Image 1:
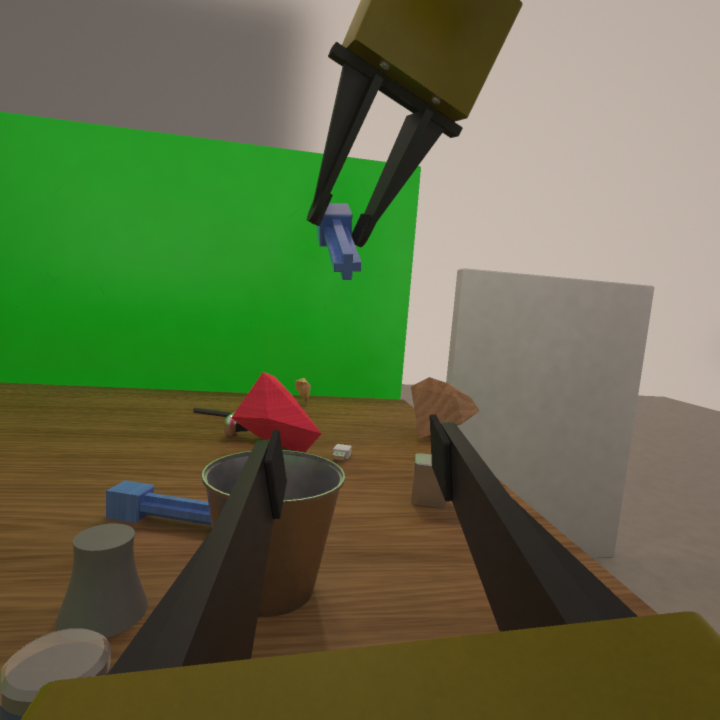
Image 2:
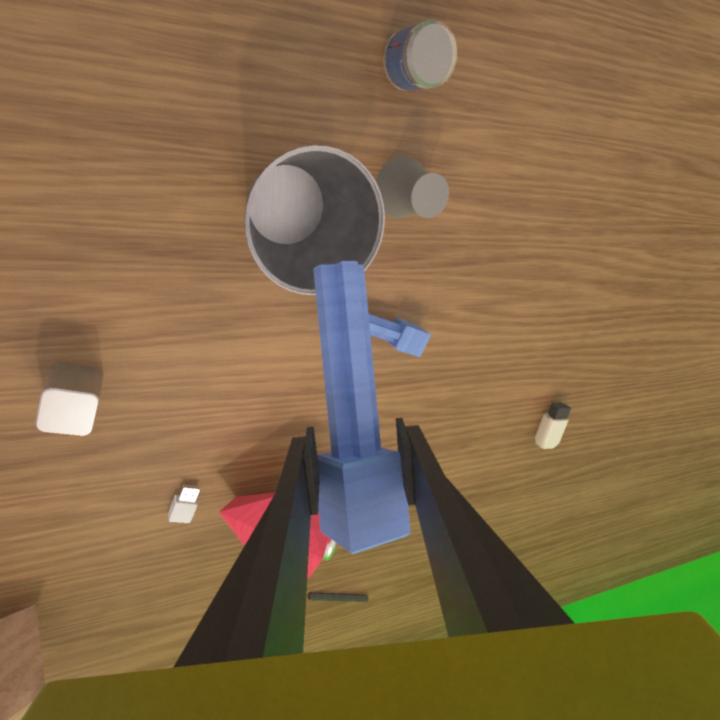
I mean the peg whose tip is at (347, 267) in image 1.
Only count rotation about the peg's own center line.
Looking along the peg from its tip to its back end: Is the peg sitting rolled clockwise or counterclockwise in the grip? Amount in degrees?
counterclockwise, 27.6°
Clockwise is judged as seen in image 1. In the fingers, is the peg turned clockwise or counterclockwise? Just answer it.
counterclockwise
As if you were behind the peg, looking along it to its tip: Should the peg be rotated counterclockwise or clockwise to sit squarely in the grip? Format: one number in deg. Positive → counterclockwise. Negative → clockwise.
27.6
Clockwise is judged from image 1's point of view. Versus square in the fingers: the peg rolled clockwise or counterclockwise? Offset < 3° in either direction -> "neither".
counterclockwise
